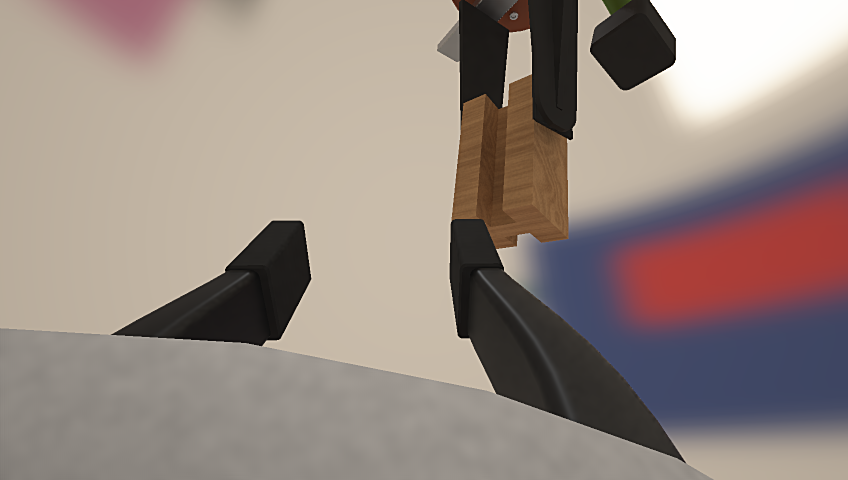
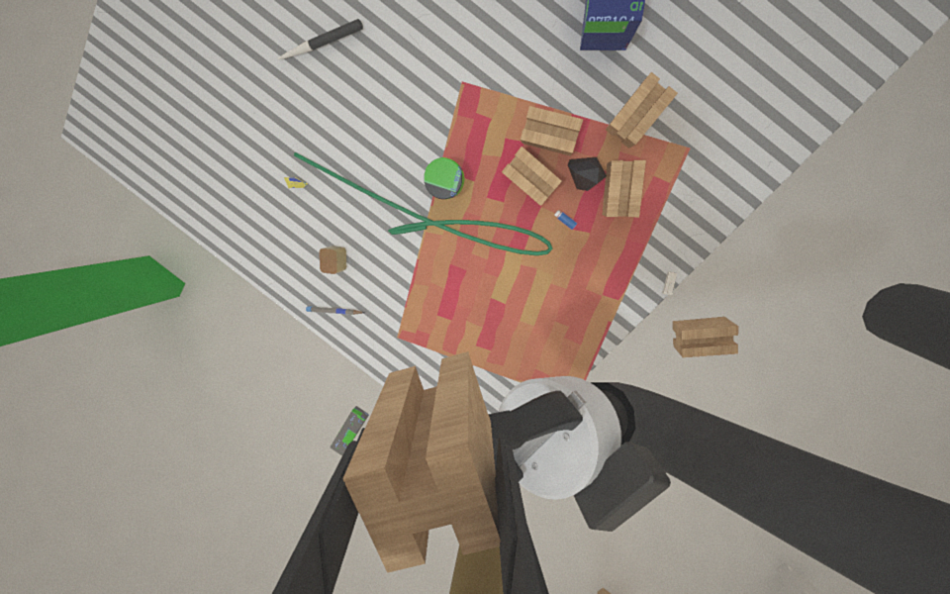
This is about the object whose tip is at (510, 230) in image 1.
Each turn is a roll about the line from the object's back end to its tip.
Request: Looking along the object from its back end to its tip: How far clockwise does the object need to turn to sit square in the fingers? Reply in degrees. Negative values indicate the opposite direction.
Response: 19.1
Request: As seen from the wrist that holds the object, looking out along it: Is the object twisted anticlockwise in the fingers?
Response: Yes
